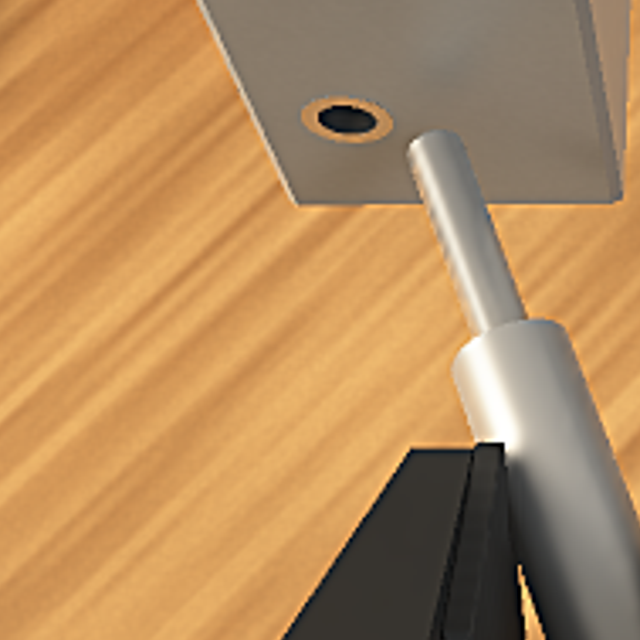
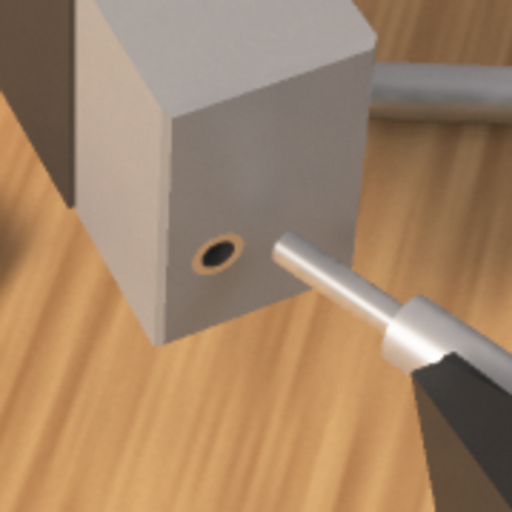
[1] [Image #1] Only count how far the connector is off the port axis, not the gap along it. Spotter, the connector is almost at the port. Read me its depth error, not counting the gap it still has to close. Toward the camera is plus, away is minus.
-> +3 mm
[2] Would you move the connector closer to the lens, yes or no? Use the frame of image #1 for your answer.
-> No
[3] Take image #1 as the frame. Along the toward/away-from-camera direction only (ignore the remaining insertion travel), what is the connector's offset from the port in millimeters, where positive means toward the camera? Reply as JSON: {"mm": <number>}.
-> {"mm": 3}
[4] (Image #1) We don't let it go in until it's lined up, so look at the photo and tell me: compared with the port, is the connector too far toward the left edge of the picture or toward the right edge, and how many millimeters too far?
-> Toward the right edge, 6 mm
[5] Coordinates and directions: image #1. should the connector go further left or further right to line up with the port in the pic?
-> further left
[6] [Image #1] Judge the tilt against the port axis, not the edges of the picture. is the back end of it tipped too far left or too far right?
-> right
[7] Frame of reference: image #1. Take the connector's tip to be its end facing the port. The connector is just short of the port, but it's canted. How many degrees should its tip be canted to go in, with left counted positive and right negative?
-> -20°
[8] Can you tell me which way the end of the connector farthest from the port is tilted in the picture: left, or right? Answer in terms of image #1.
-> Right
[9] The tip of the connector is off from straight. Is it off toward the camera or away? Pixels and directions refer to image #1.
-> away
